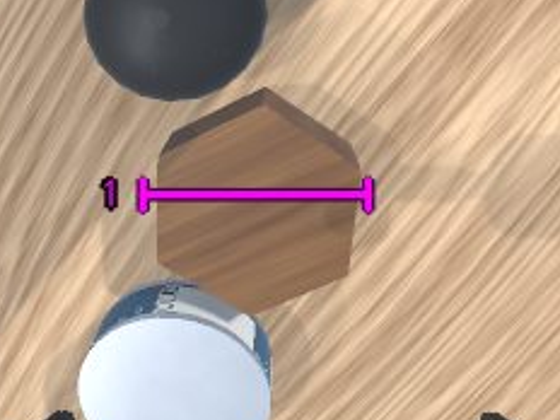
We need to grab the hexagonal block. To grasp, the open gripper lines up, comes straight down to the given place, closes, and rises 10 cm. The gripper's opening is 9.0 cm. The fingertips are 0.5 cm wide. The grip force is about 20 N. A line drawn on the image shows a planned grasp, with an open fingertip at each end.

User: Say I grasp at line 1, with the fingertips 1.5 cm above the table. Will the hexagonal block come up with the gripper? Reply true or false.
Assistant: true
